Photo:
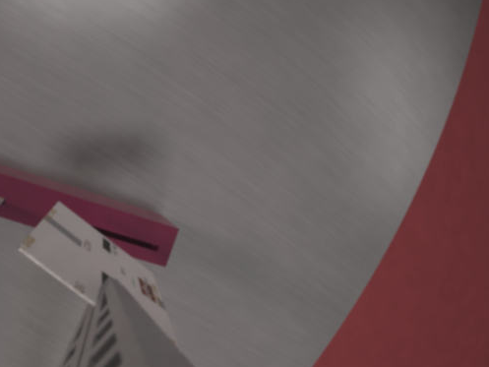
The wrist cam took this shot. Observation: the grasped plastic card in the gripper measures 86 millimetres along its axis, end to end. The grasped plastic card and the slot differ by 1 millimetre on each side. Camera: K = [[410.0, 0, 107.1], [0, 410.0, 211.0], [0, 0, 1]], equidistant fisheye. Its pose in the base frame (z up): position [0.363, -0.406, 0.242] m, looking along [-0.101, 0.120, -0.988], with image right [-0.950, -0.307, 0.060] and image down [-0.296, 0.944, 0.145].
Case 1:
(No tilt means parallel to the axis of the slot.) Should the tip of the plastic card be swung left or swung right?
It should be swung left.

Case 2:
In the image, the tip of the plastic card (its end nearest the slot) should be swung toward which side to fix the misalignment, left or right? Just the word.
left

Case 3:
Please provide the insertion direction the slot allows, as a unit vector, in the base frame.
[0.00, 0.00, -1.00]

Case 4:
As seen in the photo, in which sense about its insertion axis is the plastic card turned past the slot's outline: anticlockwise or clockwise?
clockwise

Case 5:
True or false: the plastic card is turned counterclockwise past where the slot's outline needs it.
False

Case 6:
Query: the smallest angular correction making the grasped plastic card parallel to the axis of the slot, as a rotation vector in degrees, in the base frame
[1, -3, 0]
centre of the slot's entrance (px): (104, 232)
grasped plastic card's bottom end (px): (105, 238)
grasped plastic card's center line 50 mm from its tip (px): (105, 270)
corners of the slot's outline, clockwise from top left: (49, 212), (158, 246), (157, 251), (47, 218)
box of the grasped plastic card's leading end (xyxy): [60, 202, 149, 272]
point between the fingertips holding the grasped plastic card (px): (106, 293)
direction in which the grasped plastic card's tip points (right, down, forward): [0.00, -0.15, 0.99]
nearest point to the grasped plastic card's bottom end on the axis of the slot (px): (105, 238)
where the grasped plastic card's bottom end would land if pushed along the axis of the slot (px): (104, 232)
